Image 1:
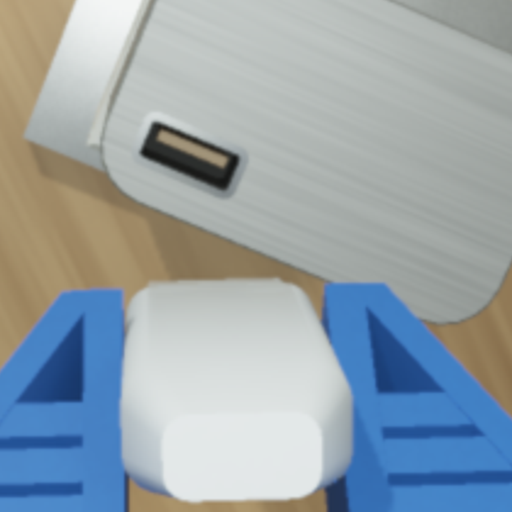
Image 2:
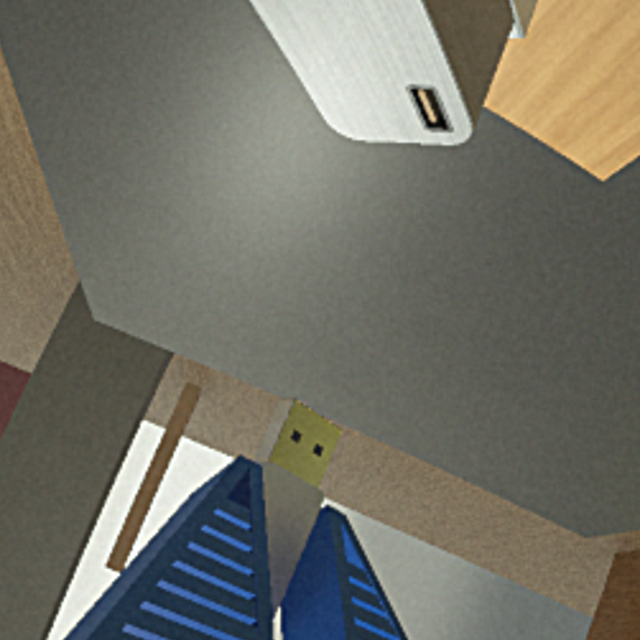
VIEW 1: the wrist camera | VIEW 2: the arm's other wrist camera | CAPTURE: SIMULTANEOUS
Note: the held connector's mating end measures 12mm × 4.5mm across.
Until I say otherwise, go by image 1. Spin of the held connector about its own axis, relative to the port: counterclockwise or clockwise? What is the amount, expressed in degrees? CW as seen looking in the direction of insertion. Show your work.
Across its tip, its midline runs from (147, 305) to (281, 302)
Matched to the port, that would run from (152, 278) to (275, 329)
So it's rolled about 24° counterclockwise
So: Counterclockwise, 24°
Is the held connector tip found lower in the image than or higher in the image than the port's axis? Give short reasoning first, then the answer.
Tip at (214, 304), port at (190, 155)
Gap along the axis ≈ 75.1 mm
Pushed straight in, it lands at (192, 185)
Its miss has a component of 29.4 px toward the bottom of the picture
Scale that way ≈ 7.54 px/mm
Offset = 29.4 / 7.54 = 3.9 mm
So: Lower
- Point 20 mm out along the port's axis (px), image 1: (194, 176)
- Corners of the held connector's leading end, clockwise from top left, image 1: (146, 281), (281, 277), (281, 326), (148, 330)
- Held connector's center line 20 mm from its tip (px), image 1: (224, 358)
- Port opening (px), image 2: (430, 109)
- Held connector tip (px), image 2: (311, 413)
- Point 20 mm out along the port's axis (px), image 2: (401, 176)
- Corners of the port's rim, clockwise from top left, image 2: (409, 88), (432, 88), (449, 129), (427, 128)
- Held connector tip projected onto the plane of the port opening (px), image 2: (442, 103)
